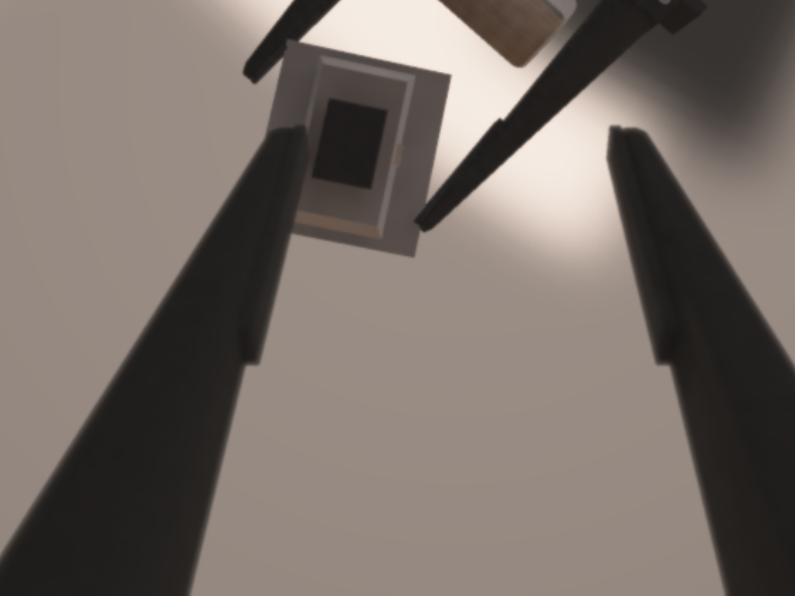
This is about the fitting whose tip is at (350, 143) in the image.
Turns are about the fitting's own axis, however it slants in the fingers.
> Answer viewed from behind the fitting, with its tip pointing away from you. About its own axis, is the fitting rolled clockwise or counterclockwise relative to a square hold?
Clockwise
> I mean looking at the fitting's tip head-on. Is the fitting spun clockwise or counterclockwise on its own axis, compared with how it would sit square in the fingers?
Counterclockwise
